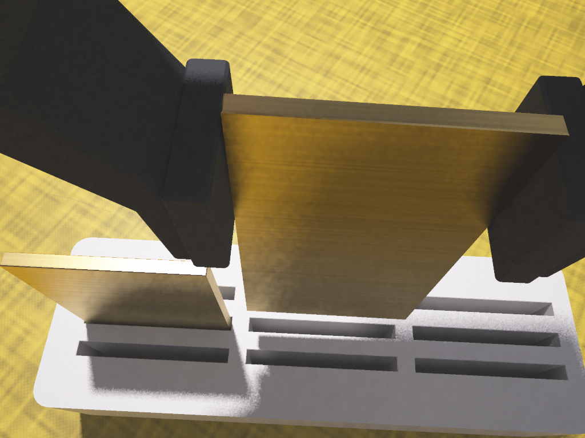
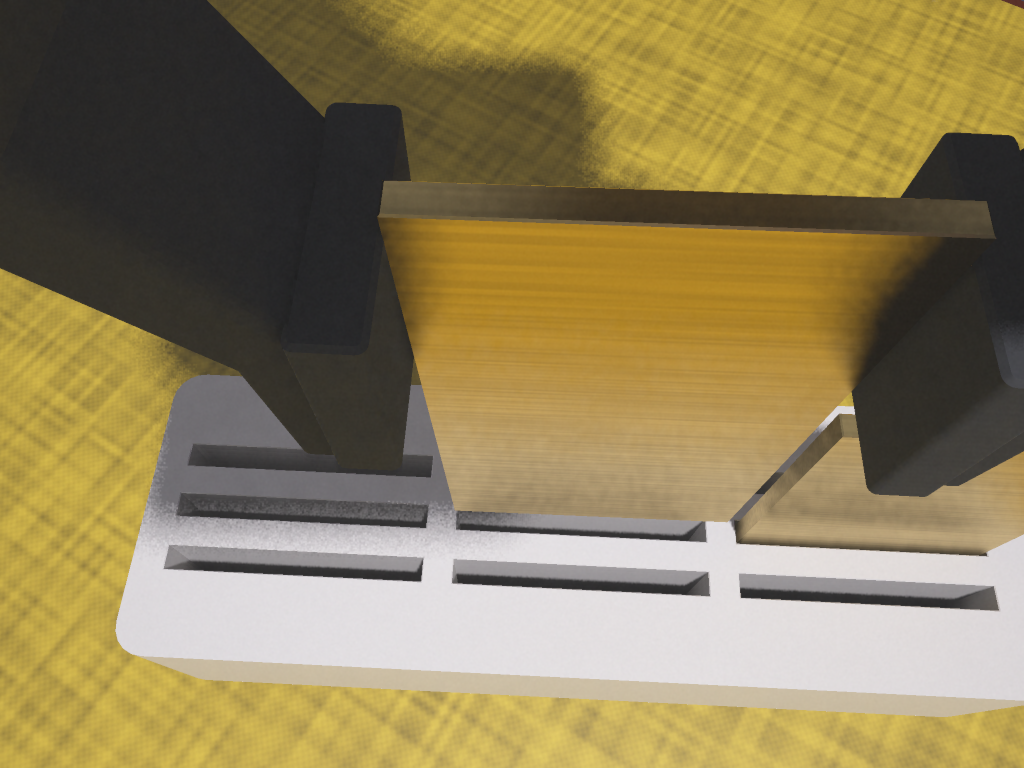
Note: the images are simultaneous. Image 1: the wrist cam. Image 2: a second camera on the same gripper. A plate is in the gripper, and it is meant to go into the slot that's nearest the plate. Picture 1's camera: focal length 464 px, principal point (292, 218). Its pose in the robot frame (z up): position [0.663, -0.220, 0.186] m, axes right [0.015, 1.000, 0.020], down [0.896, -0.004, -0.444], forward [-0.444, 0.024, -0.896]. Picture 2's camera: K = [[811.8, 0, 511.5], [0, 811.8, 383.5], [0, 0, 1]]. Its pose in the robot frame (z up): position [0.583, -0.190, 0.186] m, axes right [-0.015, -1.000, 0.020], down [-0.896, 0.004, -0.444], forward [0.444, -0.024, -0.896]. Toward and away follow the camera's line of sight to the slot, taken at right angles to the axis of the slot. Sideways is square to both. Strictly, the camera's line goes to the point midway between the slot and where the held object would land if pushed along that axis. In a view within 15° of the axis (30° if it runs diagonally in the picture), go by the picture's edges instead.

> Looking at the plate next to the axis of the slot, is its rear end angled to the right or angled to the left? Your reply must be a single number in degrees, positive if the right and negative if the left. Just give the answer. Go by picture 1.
1

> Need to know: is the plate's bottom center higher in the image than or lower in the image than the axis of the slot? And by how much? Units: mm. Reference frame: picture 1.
higher, 2 mm

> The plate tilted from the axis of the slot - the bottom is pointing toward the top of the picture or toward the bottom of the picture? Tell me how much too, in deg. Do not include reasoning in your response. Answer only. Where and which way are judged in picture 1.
down, 2°

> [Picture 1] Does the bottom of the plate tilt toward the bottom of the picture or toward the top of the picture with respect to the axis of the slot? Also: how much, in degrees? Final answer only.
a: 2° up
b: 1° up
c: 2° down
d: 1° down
c
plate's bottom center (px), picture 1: (326, 309)
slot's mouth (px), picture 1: (322, 328)
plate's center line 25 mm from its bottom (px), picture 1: (337, 278)
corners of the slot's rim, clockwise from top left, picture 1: (249, 317), (395, 324), (395, 338), (248, 331)
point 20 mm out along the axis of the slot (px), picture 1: (327, 311)
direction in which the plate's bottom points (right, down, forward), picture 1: [-0.05, 0.48, 0.88]
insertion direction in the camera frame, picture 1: [-0.02, 0.44, 0.90]
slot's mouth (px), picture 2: (581, 524)
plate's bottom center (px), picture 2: (590, 506)
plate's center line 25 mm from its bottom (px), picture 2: (604, 460)
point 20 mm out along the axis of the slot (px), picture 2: (592, 489)
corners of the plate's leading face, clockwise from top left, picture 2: (456, 491), (725, 502), (727, 522), (455, 510)
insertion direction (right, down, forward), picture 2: [-0.02, 0.44, 0.90]
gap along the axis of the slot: 16 mm
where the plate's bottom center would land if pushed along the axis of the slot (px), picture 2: (581, 532)
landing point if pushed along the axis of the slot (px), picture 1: (322, 322)

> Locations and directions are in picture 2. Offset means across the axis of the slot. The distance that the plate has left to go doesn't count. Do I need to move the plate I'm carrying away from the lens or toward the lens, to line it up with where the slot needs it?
I need to move it away from the lens.
